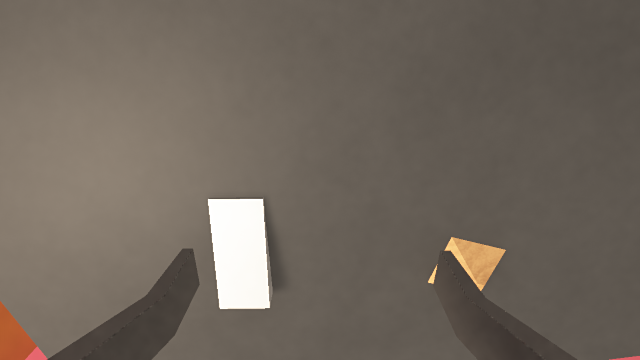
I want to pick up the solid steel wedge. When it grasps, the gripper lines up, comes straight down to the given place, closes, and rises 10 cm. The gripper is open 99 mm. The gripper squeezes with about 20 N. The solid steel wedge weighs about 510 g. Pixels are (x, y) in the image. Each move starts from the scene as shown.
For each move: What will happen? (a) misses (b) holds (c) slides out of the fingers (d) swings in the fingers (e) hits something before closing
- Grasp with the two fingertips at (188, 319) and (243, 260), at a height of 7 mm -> e
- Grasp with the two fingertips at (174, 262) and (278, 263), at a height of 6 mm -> b
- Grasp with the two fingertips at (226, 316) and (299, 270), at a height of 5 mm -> c
